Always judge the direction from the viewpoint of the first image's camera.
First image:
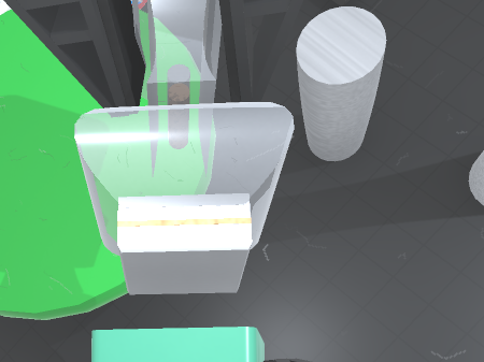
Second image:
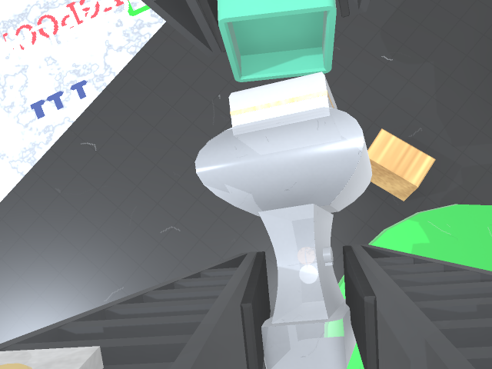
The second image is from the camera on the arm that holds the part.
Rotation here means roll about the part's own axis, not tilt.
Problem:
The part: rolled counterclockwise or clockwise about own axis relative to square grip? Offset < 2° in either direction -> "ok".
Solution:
clockwise
